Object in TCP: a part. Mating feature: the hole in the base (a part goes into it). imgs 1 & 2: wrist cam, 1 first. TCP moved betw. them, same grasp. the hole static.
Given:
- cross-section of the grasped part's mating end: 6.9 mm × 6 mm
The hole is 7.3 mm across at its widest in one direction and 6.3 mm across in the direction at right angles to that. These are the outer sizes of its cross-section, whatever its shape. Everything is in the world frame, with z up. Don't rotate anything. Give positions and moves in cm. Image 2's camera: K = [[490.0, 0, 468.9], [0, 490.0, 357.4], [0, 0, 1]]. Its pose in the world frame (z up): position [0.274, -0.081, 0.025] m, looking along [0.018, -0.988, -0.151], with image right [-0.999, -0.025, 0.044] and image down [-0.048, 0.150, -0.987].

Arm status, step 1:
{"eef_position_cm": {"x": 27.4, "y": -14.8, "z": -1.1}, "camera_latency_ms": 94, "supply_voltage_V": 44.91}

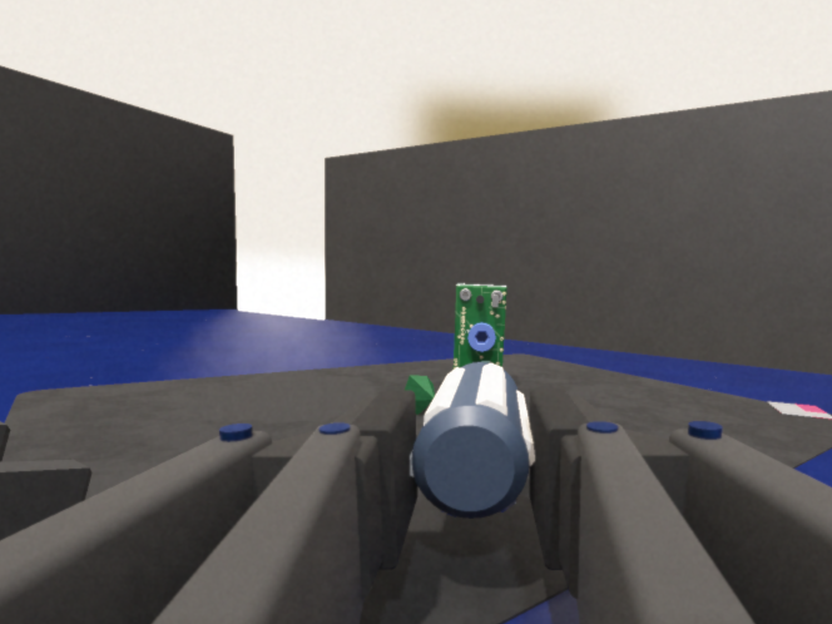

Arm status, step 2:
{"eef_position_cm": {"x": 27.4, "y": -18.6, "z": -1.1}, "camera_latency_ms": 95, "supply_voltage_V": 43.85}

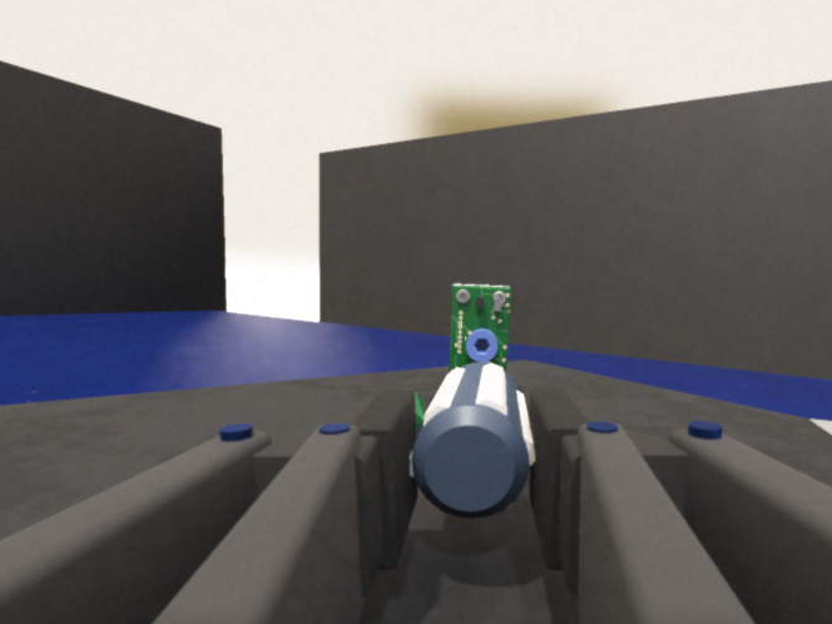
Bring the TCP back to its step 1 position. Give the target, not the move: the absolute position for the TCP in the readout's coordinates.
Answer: {"x": 27.4, "y": -14.8, "z": -1.1}
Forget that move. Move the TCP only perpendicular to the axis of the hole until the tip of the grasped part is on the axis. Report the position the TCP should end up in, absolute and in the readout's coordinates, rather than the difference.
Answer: {"x": 27.6, "y": -18.6, "z": -0.7}
